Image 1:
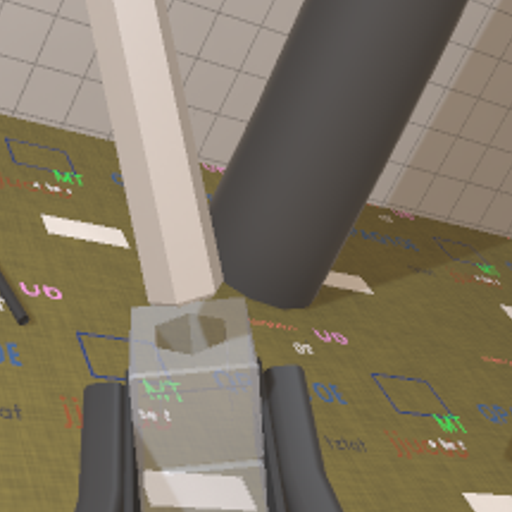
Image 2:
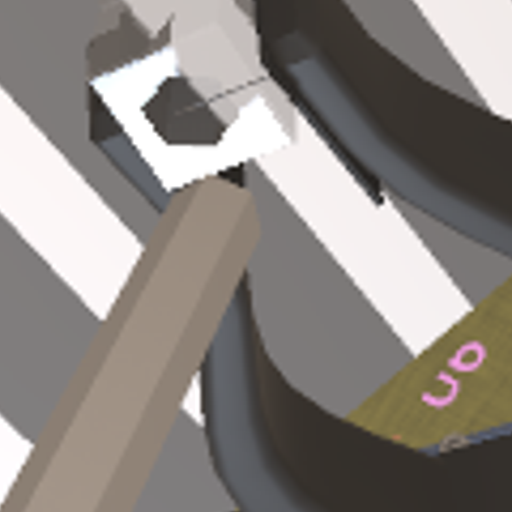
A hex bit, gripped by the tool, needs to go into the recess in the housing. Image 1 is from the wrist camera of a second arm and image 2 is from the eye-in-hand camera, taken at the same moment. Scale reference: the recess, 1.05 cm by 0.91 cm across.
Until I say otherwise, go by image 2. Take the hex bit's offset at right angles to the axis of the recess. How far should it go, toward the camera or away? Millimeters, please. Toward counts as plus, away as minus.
+5.8 mm

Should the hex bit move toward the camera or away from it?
toward

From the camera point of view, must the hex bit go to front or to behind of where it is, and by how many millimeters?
To front, 5.8 mm

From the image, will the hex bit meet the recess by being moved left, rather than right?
Yes

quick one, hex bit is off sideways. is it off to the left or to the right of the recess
to the right

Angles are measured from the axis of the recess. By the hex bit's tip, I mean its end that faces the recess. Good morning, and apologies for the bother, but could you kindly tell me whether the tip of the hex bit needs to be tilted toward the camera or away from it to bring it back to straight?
Toward

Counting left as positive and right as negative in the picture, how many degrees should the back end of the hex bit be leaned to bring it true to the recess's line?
-13°

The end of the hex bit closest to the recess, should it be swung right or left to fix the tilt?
It should be swung left.

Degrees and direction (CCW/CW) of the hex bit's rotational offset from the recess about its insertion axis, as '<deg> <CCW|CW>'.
14 CW

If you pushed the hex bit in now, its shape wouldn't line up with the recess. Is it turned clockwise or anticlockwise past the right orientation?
It's turned clockwise past it.

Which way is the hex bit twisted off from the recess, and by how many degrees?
Clockwise, 14°
